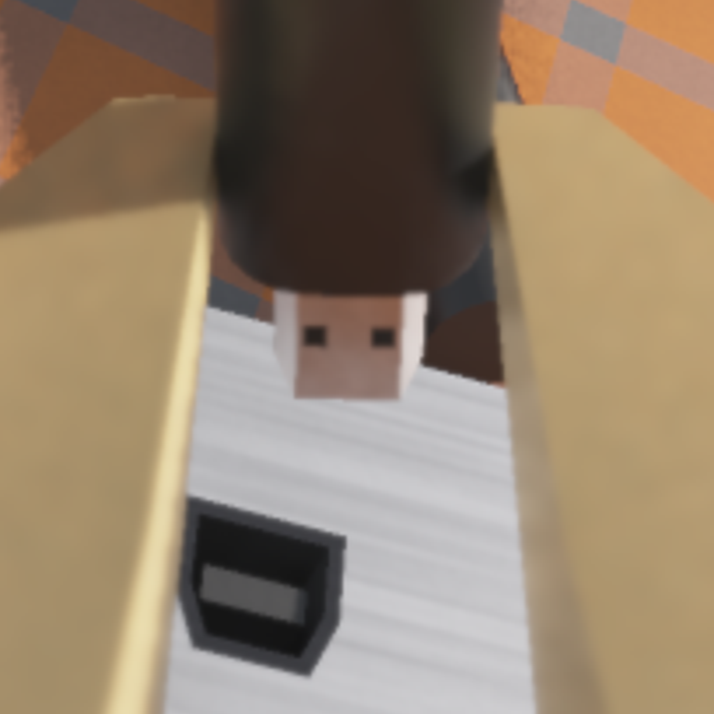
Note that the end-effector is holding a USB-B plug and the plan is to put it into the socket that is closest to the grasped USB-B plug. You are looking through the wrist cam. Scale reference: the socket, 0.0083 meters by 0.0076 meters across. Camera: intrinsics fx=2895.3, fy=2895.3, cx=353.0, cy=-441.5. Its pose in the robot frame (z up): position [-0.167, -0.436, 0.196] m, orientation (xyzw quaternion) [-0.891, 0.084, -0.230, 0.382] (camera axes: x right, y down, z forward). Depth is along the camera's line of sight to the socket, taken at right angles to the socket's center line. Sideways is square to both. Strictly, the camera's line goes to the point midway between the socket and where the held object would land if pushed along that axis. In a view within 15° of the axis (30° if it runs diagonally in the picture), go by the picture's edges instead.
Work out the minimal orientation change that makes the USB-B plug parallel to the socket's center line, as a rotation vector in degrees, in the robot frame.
[8, 17, 0]
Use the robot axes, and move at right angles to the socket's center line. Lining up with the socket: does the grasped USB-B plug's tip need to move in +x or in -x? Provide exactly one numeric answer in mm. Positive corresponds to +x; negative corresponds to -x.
1.9
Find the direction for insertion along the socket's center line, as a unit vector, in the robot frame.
[0.00, 0.00, -1.00]
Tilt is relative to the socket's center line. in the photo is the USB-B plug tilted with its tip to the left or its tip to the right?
right
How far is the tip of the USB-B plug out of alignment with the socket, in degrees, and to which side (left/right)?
18 degrees, right
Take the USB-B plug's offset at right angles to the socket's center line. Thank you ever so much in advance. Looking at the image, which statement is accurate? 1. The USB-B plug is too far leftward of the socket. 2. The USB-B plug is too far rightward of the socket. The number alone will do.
1
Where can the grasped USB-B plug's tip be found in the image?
(348, 345)
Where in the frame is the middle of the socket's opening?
(258, 587)
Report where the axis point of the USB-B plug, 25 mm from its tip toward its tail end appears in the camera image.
(357, 32)
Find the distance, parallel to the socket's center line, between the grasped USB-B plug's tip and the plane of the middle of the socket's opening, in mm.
22.3 mm
